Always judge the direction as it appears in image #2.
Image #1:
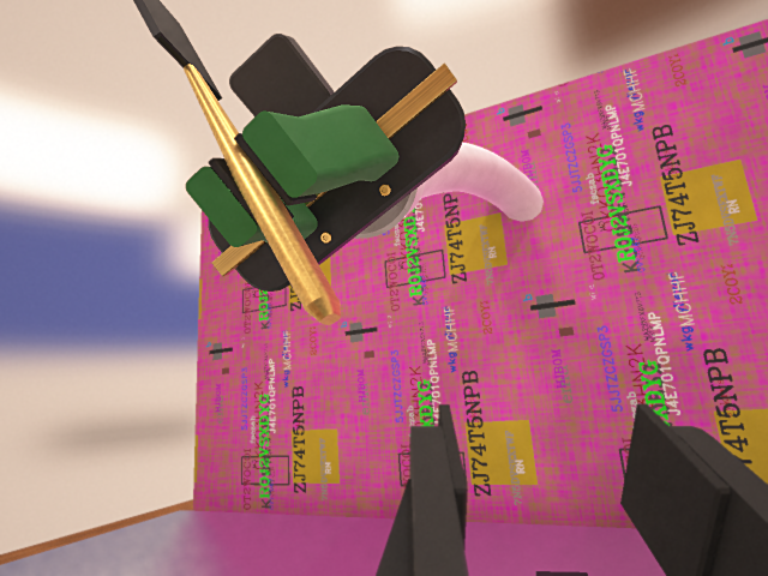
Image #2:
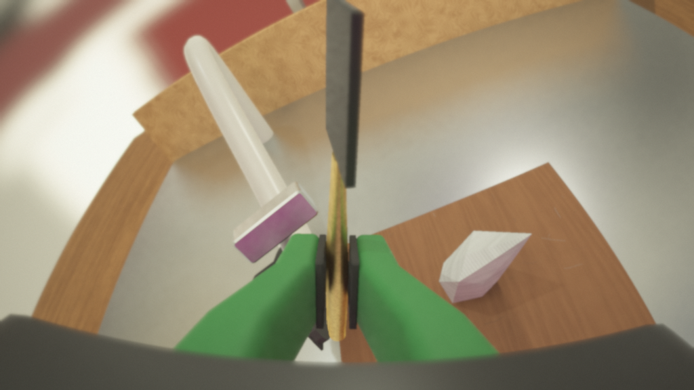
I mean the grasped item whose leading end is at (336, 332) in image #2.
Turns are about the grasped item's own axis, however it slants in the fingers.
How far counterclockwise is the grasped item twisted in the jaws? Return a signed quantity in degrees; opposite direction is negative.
11
